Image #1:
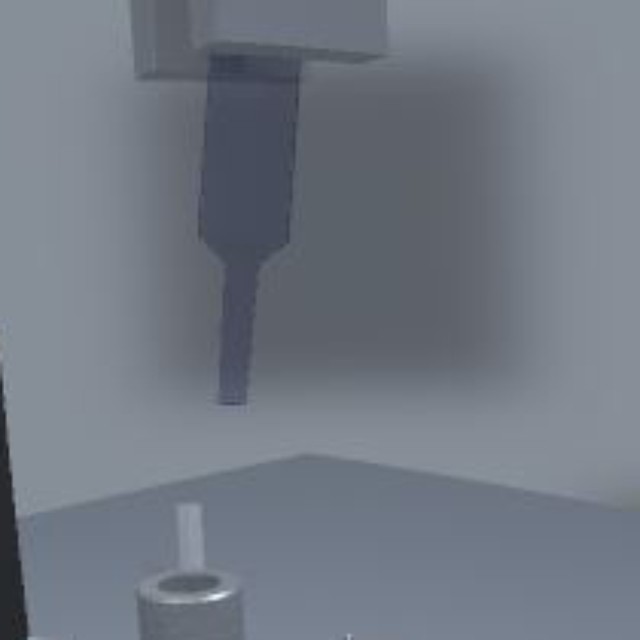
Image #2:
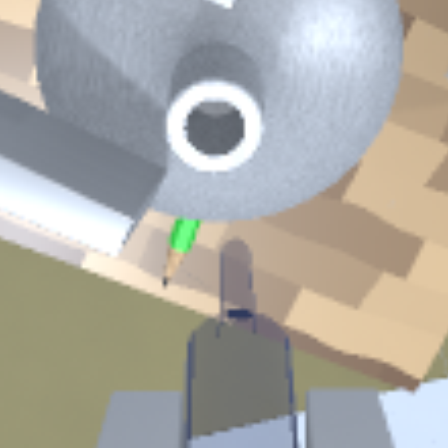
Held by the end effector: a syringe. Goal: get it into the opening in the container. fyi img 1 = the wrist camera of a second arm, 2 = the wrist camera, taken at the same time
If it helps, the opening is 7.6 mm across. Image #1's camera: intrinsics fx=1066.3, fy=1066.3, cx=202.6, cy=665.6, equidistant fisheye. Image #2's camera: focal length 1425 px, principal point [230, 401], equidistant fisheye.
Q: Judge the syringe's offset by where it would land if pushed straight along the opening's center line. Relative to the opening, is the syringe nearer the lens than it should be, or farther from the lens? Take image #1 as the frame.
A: Farther
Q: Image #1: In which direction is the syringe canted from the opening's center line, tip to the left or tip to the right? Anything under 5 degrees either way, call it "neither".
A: Left
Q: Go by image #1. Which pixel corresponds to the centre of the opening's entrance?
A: [188, 583]
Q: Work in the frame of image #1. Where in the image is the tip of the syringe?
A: [232, 404]
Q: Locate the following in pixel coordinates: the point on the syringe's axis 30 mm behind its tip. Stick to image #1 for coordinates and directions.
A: [248, 153]
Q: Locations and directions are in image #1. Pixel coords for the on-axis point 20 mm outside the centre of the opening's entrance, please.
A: [176, 414]
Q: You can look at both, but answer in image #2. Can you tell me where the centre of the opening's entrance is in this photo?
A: [214, 127]
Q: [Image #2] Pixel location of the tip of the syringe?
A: [235, 250]
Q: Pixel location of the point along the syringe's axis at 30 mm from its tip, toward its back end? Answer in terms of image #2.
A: [240, 415]
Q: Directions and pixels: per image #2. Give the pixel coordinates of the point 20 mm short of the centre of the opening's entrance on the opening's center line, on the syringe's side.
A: [212, 184]
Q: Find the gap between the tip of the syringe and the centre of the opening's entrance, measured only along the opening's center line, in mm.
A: 20 mm
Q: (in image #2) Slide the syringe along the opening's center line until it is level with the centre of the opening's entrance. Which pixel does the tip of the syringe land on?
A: [235, 188]
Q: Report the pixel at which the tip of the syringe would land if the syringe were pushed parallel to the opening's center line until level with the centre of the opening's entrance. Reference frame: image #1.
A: [241, 566]
